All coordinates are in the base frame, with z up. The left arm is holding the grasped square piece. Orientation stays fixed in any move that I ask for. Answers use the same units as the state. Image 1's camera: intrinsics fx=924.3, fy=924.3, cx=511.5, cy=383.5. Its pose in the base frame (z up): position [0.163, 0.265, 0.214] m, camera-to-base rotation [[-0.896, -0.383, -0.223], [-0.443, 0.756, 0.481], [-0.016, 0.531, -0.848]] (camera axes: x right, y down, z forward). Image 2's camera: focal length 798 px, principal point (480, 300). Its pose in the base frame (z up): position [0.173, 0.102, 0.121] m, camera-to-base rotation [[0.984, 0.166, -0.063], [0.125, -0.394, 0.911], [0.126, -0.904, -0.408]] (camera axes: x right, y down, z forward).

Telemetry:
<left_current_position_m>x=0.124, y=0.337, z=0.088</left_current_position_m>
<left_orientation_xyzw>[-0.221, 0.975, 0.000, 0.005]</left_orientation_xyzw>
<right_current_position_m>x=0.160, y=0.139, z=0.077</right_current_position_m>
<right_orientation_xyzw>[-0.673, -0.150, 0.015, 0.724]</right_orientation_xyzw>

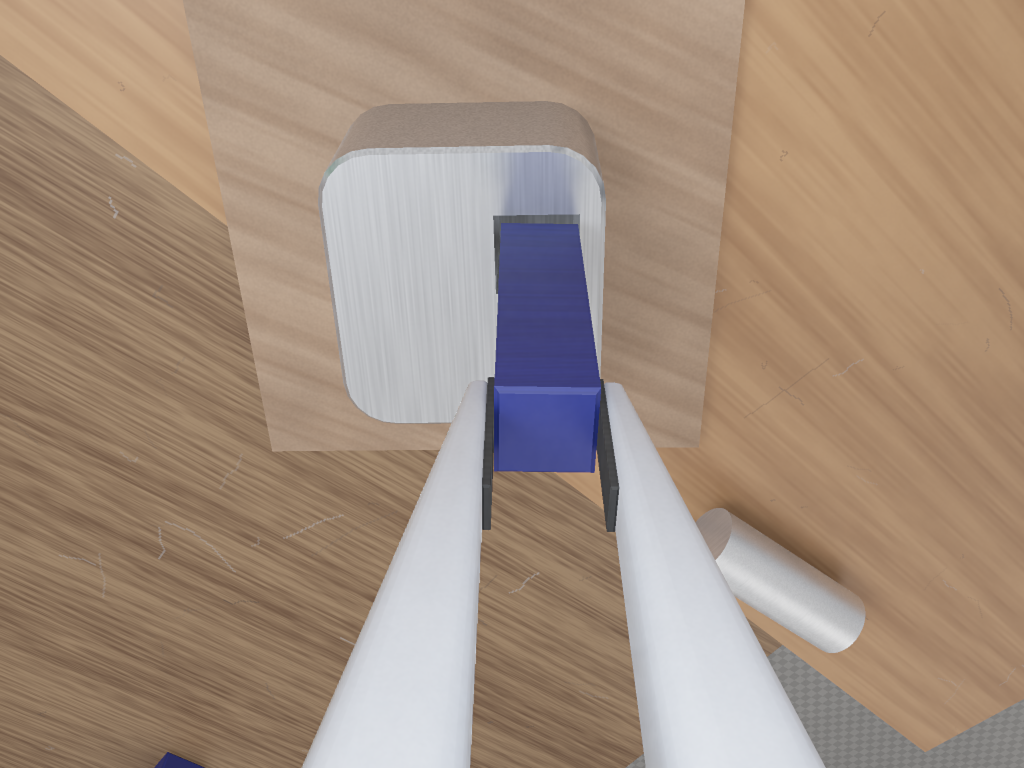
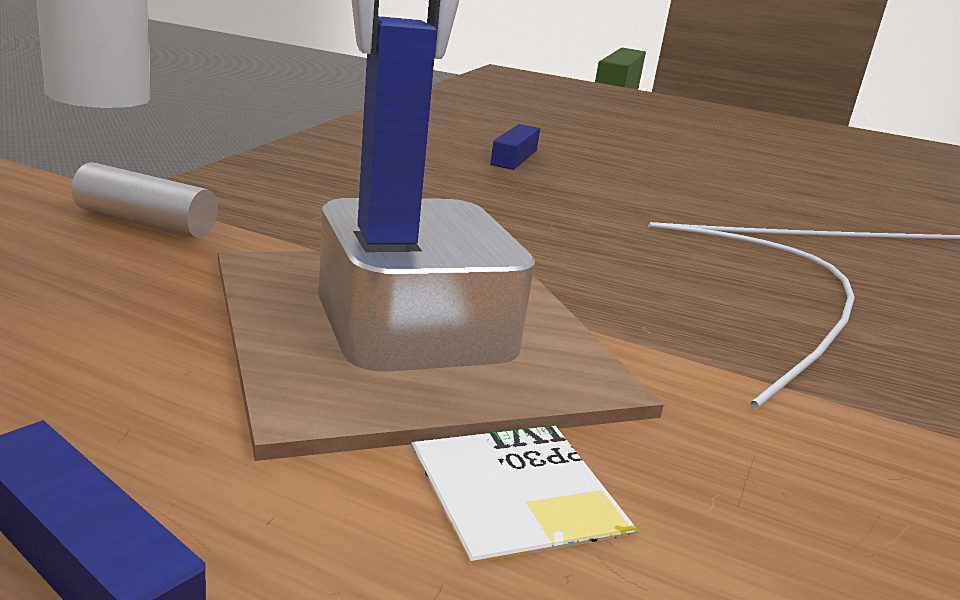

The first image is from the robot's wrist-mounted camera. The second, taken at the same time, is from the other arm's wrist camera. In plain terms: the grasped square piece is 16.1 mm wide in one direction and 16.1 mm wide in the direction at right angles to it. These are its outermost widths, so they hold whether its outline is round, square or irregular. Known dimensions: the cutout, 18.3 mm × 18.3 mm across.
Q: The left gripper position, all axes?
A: x=0.124, y=0.337, z=0.088
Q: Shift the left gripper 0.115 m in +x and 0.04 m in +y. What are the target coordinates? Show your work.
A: Now at x=0.124, y=0.337, z=0.088
Move by x=0.115, y=0.040, z=0.000
x: 0.124 + 0.115 = 0.239
y: 0.337 + 0.040 = 0.377
z: 0.088 + 0.000 = 0.088
Final answer: x=0.239, y=0.377, z=0.088
